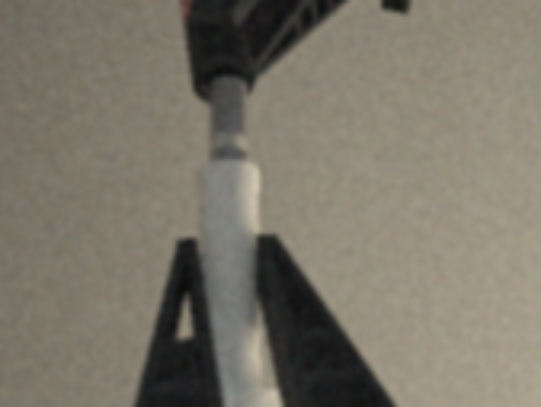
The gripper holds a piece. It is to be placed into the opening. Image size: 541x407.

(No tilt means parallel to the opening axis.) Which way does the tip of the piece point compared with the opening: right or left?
Right
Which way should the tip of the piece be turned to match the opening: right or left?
Left
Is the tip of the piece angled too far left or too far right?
Too far right
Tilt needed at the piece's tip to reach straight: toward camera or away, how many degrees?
Away, 19°
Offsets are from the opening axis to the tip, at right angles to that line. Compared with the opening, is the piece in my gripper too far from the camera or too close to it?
It's too close to the camera.
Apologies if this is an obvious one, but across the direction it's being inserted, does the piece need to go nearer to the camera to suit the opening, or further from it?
further
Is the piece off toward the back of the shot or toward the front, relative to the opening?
Toward the front
